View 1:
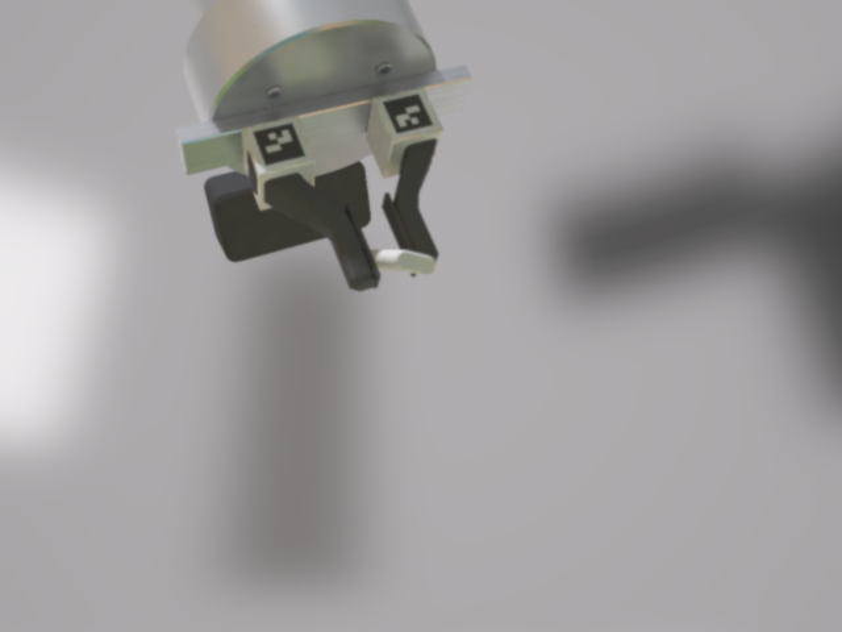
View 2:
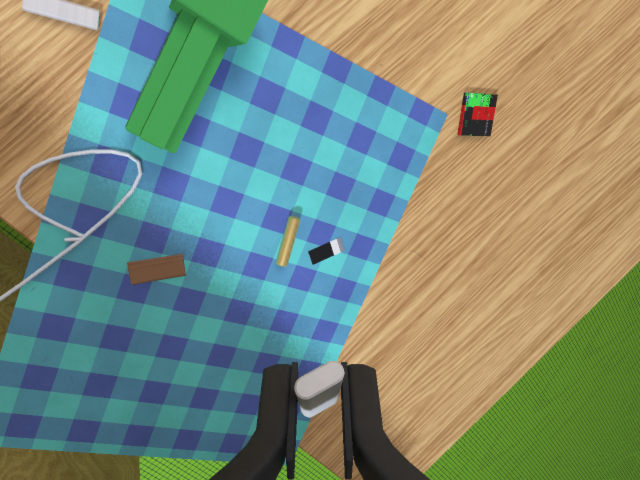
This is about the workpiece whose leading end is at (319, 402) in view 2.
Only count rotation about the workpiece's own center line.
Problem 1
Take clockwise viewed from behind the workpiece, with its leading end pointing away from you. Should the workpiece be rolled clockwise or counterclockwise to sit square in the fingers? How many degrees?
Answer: 28.6 deg clockwise

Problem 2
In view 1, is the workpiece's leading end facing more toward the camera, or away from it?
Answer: toward

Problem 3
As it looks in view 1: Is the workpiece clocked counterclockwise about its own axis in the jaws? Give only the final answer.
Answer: no

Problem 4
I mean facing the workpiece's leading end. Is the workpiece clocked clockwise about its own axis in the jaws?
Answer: yes

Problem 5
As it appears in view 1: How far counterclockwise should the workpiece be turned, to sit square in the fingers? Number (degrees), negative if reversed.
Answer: 28.6
